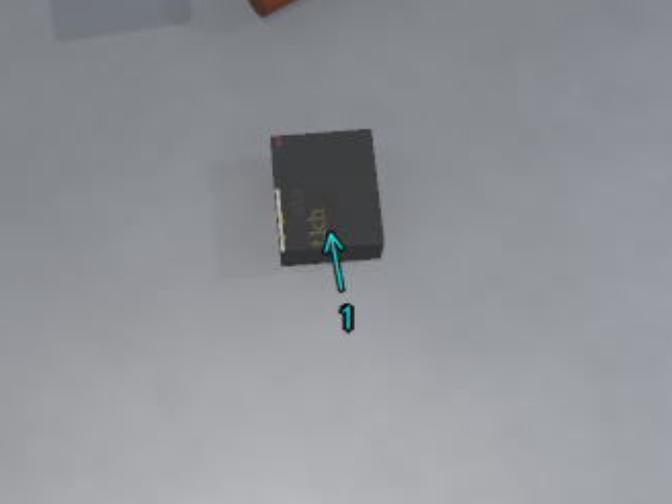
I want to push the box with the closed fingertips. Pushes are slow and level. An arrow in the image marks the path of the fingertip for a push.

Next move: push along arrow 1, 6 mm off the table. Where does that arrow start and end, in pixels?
From [341, 289] to [330, 234]

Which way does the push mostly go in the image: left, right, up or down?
up

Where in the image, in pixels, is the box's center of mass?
[326, 198]

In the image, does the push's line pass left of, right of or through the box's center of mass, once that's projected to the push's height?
Through it

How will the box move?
It slides along with almost no turn.
